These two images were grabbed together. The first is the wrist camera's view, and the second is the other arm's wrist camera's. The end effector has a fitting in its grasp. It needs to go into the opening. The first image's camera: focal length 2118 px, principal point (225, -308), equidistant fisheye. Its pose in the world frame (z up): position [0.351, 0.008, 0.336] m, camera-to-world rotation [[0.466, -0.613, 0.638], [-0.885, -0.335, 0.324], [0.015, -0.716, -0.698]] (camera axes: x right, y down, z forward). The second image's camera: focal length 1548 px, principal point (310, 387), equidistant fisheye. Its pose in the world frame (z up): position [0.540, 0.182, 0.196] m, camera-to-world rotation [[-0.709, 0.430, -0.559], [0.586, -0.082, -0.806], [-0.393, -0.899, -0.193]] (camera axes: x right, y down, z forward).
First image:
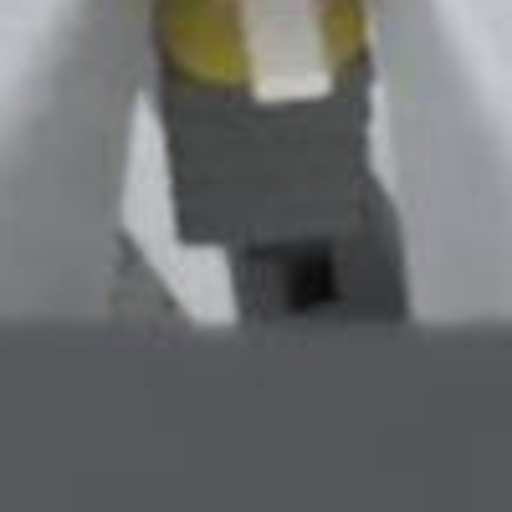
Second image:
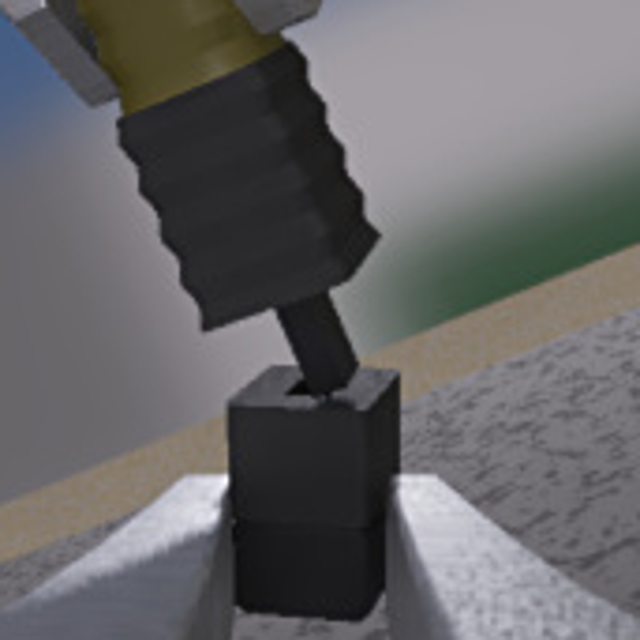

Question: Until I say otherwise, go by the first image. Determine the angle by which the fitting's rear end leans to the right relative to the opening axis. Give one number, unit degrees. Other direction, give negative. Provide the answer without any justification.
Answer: 19.0

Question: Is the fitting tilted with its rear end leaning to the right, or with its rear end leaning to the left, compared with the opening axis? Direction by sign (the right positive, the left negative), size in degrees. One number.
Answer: 19.0
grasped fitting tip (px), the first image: (260, 233)
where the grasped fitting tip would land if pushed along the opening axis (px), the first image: (266, 239)

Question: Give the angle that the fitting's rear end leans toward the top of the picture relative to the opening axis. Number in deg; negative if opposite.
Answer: 9.7

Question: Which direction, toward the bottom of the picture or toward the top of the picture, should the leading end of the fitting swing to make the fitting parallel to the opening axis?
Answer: up
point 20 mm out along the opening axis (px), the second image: (311, 203)

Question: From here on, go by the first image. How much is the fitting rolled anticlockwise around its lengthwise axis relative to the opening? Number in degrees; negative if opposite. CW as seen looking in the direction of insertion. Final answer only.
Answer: 0.2

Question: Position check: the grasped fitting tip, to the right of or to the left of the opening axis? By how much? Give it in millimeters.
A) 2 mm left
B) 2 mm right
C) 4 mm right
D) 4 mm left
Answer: D

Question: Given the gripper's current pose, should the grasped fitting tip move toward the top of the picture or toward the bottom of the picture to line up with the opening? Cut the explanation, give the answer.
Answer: down

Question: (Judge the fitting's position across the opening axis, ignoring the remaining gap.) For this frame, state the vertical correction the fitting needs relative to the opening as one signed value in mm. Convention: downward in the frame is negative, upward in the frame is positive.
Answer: -4 mm
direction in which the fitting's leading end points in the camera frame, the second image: [0.39, 0.89, 0.25]
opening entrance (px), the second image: (316, 386)
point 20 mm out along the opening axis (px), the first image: (236, 184)
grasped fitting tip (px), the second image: (337, 382)
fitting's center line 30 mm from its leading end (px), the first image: (261, 31)
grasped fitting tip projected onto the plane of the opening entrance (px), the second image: (337, 397)
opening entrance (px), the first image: (308, 270)
